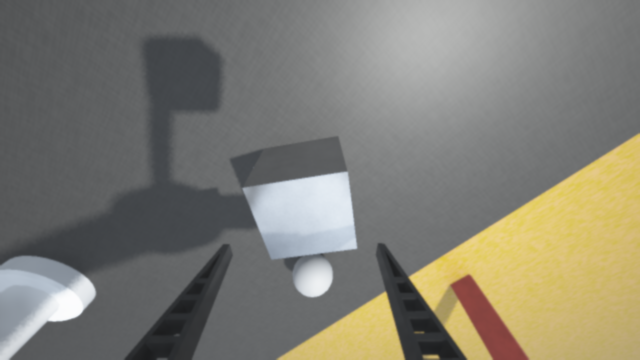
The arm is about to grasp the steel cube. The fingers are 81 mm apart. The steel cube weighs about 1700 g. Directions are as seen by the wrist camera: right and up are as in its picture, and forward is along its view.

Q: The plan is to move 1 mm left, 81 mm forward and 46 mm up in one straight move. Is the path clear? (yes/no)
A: no
